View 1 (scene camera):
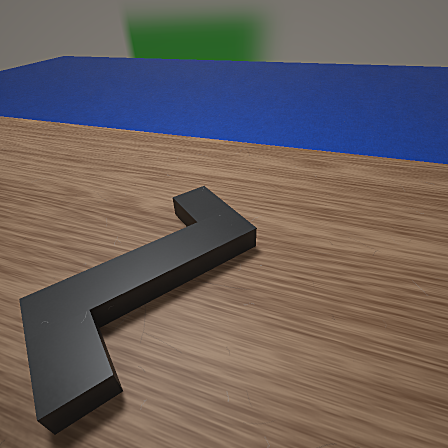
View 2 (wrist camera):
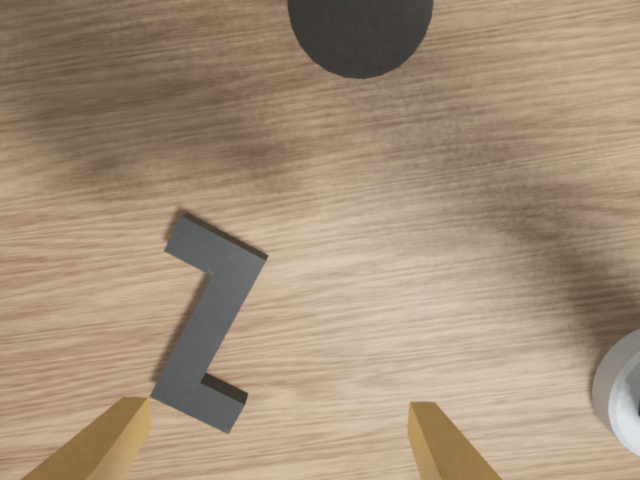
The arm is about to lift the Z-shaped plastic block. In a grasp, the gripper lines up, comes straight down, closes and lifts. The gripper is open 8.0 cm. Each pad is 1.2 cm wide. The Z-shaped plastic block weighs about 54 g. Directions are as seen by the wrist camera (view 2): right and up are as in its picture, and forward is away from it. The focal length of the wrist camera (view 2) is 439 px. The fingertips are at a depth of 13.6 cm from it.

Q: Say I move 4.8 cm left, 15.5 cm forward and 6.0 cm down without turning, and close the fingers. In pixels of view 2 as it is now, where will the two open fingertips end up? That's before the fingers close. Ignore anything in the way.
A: (167, 410) and (288, 412)

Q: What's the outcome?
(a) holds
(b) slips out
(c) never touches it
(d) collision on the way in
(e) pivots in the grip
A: b

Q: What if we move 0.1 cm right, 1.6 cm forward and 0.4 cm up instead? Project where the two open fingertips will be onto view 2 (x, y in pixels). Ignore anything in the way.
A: (171, 384) and (403, 388)

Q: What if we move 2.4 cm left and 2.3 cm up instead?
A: (73, 339) and (332, 344)
